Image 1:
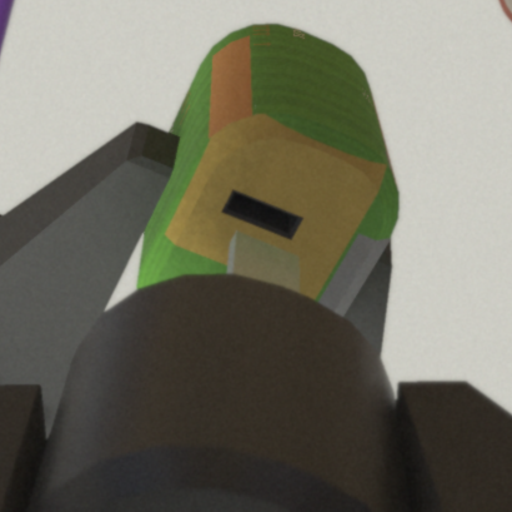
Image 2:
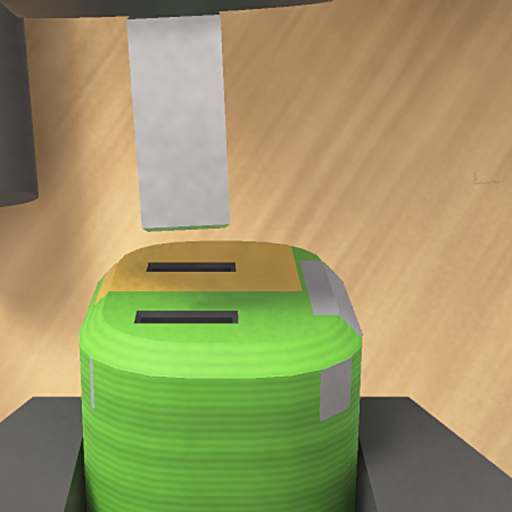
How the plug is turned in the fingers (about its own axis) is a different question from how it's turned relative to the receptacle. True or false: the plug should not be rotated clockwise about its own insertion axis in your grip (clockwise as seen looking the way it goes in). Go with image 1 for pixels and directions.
True
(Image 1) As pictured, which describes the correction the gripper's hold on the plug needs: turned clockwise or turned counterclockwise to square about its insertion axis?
It needs to be turned counterclockwise.
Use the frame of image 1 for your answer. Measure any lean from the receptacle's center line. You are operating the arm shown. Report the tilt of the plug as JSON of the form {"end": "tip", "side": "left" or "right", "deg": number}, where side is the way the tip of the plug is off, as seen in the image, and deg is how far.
{"end": "tip", "side": "right", "deg": 2}
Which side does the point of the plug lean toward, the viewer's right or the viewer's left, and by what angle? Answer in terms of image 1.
The viewer's right, 2°
